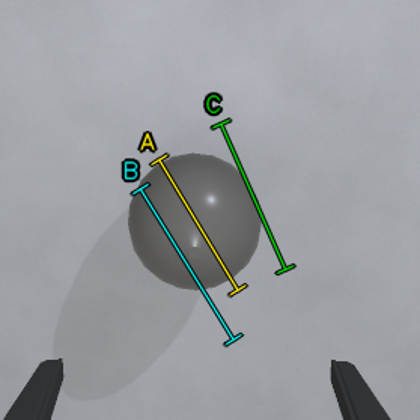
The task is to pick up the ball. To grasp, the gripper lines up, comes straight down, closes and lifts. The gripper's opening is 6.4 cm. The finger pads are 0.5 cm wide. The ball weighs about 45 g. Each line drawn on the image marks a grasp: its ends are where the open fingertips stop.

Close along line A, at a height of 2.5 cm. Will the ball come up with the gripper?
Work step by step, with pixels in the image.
Open fingertips: (159, 159) and (237, 290)
Way in: clear.
The fingers overlap it by 2.7 cm from their tips.
Width at the pads: 5.1 cm
Once gripped, the pads press on it head-on.
Weight: about 45 g
Center of mass: (194, 219), 0.0 cm horizontally from the middle of where it's gripped
The pads can hold that.
Answer: Yes
